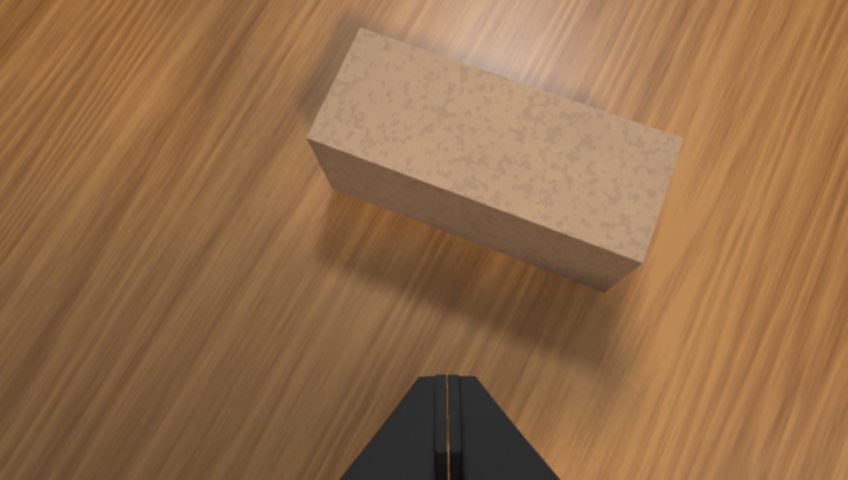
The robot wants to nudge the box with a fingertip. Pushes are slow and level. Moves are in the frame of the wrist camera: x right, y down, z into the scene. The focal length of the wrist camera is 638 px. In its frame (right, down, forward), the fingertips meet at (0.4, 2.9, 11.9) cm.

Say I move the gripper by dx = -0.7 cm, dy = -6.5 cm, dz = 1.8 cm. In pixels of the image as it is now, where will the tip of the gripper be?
(413, 71)

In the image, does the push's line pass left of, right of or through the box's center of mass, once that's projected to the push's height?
Left of it

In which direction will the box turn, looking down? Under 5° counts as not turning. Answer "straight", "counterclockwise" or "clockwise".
clockwise
